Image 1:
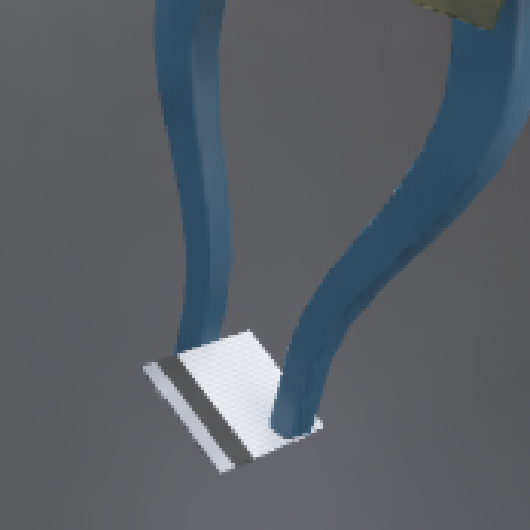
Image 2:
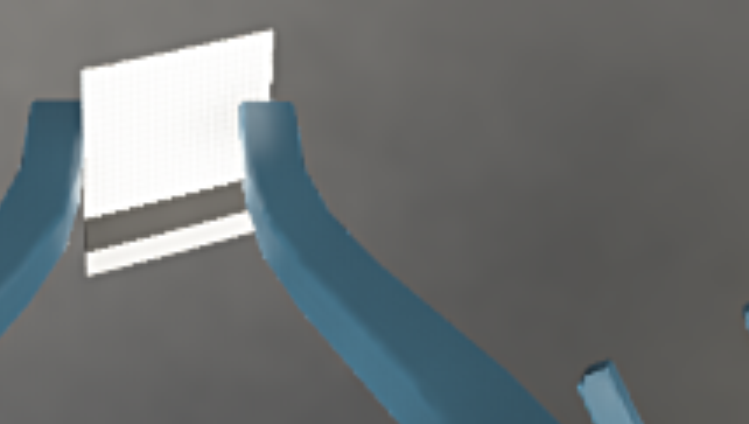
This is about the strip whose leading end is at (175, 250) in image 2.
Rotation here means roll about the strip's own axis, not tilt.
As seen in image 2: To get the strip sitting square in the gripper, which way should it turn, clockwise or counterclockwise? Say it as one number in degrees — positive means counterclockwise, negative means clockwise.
-25

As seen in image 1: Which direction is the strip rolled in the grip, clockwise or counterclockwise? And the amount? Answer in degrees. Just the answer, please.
25 degrees clockwise
